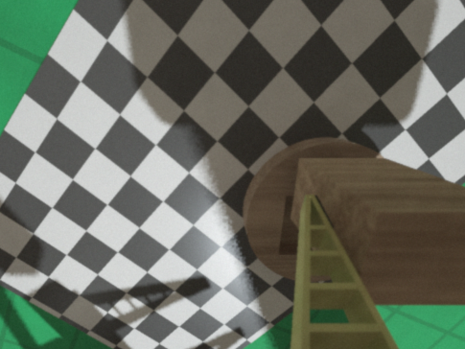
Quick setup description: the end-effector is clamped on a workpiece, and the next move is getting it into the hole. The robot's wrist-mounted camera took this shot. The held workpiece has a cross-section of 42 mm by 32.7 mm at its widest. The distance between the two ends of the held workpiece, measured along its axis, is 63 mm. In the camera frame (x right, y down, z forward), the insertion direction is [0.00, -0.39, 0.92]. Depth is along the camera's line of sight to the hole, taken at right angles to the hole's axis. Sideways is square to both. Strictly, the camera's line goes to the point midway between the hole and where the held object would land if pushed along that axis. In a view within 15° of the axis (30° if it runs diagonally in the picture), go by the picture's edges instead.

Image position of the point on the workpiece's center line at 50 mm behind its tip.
(404, 239)

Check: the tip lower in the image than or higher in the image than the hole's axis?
higher

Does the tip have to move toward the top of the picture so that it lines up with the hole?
no

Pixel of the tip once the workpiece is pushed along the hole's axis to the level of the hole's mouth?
(331, 186)

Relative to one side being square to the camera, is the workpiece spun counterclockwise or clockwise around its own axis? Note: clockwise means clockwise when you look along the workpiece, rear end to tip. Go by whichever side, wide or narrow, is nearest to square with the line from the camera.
counterclockwise

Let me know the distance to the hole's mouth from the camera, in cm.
16.5 cm

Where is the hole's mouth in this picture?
(323, 226)

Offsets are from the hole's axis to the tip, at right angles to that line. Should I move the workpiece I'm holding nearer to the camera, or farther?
I should move it farther.

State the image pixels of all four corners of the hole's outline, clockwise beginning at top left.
(286, 195), (373, 195), (357, 254), (278, 254)

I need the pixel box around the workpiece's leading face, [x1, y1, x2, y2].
[290, 157, 384, 217]
